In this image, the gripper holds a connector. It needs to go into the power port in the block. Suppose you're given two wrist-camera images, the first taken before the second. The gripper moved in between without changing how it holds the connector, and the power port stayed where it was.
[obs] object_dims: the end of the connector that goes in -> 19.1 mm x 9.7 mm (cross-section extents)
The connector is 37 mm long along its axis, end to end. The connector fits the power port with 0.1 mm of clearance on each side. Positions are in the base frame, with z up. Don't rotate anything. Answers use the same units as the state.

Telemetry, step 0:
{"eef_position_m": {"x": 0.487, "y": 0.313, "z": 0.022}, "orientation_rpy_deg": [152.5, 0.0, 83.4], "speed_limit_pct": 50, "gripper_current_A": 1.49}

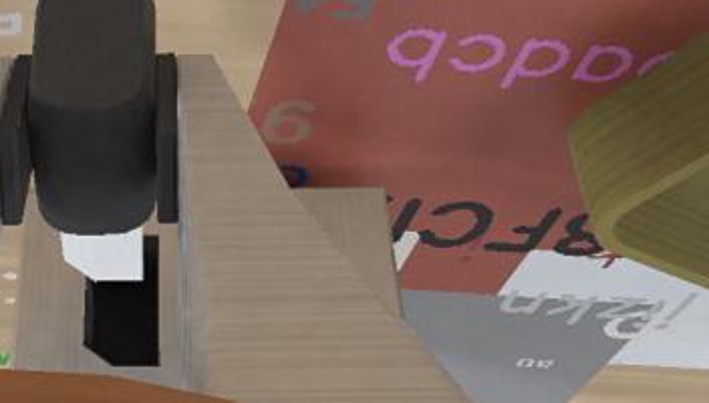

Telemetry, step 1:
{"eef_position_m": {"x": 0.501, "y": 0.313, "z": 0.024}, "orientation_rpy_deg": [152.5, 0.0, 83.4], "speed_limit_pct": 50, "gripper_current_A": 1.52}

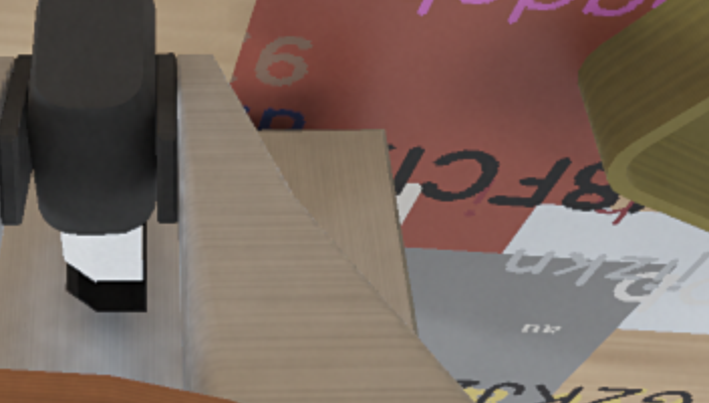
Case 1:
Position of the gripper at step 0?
{"x": 0.487, "y": 0.313, "z": 0.022}
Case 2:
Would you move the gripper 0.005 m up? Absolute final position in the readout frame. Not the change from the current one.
{"x": 0.501, "y": 0.313, "z": 0.029}
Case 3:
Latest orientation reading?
[152.5, 0.0, 83.4]
